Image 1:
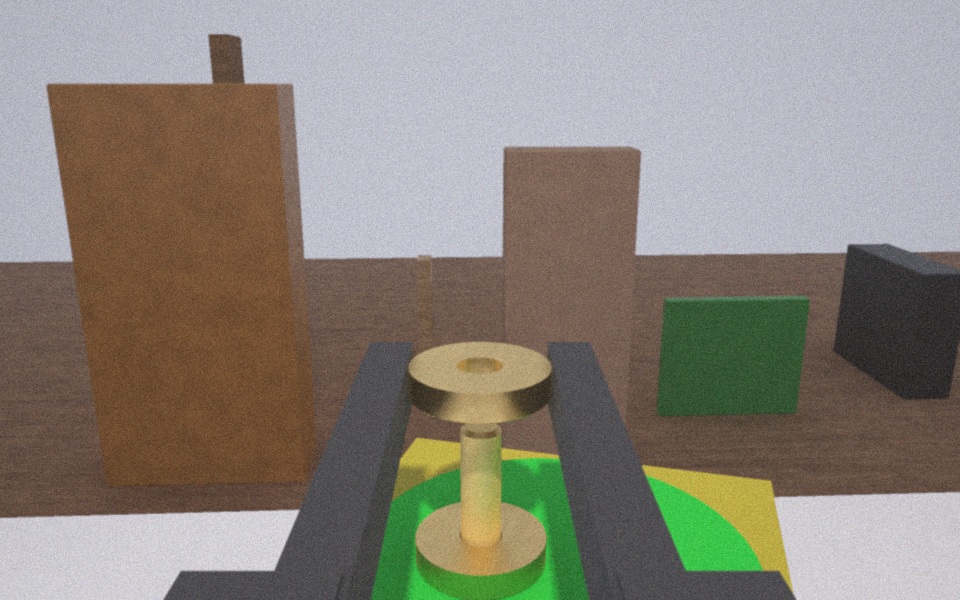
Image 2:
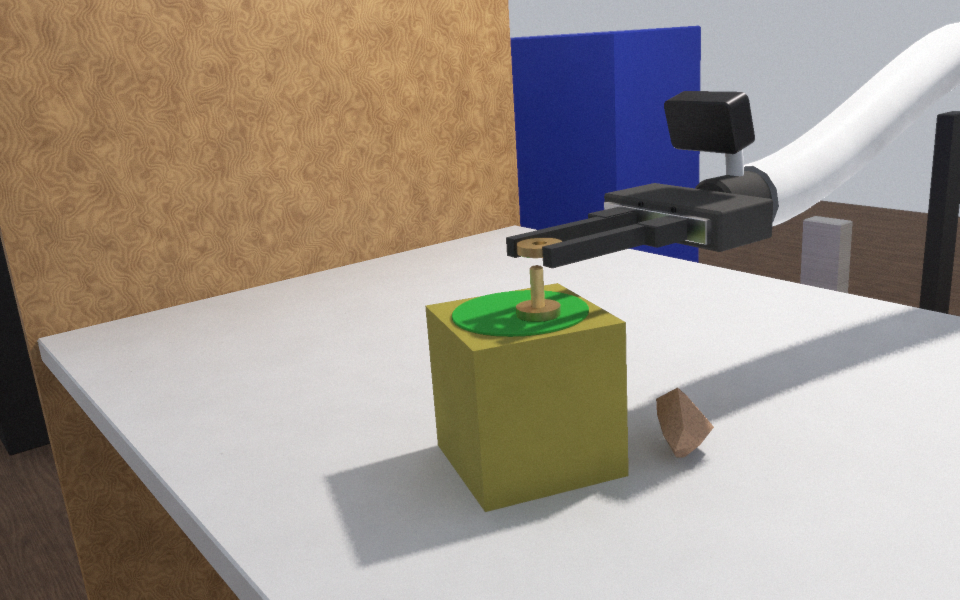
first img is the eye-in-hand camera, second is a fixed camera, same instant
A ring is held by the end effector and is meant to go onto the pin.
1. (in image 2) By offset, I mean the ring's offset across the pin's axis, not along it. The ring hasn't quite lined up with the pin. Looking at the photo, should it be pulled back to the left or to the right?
It should be pulled back to the left.
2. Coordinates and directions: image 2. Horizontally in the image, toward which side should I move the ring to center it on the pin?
The left.
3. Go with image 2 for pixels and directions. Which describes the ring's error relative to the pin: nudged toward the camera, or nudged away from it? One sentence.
It's nudged away from the camera.
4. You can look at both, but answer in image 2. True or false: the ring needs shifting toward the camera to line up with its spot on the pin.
True
